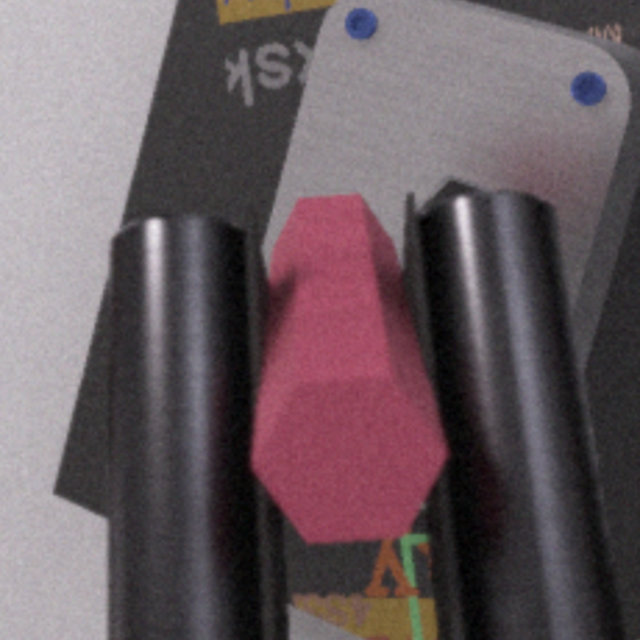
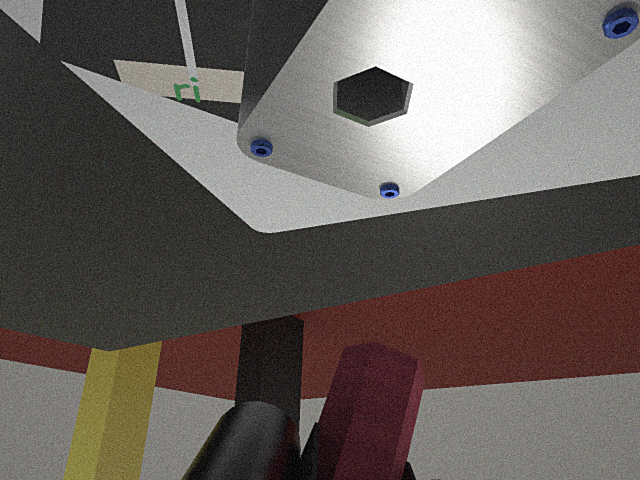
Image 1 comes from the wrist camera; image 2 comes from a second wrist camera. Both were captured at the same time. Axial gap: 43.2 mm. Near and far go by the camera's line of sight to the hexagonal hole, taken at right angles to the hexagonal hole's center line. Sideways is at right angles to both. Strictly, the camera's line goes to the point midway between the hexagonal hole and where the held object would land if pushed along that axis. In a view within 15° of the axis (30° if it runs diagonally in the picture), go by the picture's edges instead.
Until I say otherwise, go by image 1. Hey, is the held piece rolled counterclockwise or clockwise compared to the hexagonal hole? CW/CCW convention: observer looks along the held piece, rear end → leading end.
counterclockwise
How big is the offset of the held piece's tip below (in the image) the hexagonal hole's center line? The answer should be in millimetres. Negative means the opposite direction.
-4.3
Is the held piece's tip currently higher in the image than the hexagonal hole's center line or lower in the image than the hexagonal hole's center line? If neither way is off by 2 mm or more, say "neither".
higher
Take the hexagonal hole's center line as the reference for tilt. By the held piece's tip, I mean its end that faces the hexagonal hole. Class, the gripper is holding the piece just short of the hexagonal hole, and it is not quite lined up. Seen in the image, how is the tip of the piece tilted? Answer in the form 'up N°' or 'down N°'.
up 16°
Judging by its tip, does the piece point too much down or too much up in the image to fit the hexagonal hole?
up
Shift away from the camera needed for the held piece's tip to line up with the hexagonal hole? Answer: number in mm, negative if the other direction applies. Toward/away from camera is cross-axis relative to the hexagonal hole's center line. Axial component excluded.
-0.6
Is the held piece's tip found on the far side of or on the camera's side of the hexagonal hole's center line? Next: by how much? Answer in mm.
0.6 mm to the far side
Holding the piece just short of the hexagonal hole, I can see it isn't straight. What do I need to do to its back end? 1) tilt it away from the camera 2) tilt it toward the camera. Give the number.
1
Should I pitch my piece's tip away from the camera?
No.
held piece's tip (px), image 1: [333, 247]
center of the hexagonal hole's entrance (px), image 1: [461, 231]
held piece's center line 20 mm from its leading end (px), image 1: [338, 314]
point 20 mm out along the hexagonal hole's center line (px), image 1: [419, 252]
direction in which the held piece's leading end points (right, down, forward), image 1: [0.02, -0.12, 0.99]
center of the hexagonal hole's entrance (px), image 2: [371, 98]
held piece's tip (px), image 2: [384, 364]
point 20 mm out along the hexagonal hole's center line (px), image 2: [373, 203]
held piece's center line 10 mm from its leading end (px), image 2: [364, 434]
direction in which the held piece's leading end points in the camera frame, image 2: [0.33, -0.74, 0.58]
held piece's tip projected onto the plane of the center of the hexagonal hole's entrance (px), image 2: [378, 114]
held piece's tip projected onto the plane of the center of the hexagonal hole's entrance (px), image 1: [443, 202]
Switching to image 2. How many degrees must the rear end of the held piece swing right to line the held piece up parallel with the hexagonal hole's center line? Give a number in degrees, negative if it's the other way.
+16
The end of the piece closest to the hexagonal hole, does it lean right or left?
It leans right.
